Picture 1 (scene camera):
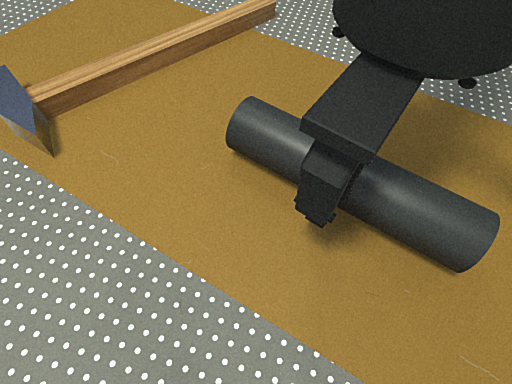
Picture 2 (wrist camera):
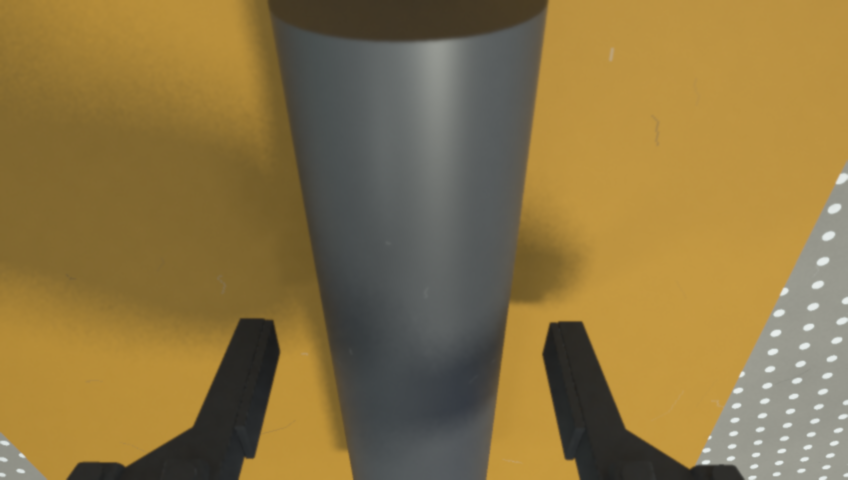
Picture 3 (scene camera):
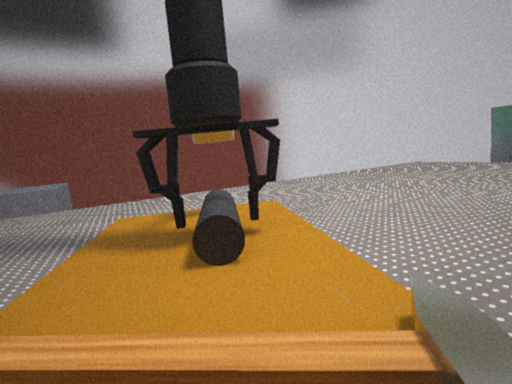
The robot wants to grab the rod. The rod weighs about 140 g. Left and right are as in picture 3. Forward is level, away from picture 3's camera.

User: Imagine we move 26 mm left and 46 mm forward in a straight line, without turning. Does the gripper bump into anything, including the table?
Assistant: Yes.
